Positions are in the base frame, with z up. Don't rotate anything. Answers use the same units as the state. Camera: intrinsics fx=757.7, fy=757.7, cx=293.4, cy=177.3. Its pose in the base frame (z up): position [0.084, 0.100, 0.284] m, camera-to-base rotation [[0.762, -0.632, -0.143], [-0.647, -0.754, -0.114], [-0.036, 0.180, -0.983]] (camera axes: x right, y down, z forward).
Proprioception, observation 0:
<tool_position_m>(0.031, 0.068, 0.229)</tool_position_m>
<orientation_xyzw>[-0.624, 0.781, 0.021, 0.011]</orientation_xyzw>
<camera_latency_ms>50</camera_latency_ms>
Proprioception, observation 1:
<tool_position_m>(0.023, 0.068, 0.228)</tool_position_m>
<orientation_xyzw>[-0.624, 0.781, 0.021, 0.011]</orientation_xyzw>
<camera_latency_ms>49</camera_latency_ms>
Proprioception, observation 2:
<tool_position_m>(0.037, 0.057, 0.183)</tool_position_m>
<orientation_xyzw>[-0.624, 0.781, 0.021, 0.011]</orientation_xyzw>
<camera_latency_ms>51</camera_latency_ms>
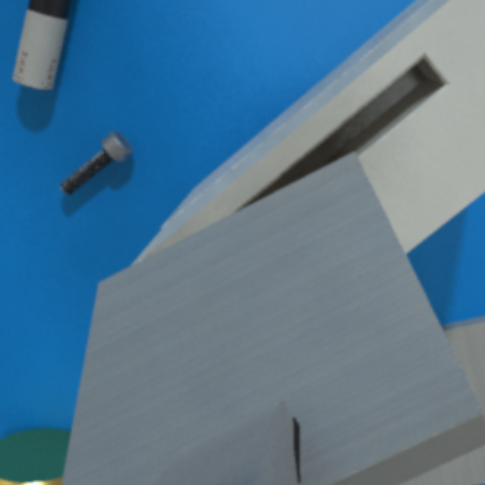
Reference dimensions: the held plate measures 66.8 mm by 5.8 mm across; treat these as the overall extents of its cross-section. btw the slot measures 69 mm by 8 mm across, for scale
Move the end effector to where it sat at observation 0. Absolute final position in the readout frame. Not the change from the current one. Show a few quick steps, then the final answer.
Now at (0.037, 0.057, 0.183)
Move by (-0.006, 0.011, 0.046)
x: 0.037 - 0.006 = 0.031
y: 0.057 + 0.011 = 0.068
z: 0.183 + 0.046 = 0.229
Answer: (0.031, 0.068, 0.229)

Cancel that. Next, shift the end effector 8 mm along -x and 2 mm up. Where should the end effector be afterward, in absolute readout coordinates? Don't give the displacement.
(0.029, 0.057, 0.185)

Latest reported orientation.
[-0.624, 0.781, 0.021, 0.011]

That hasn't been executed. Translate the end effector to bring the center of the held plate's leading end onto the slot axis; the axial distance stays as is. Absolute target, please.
(0.061, 0.054, 0.183)
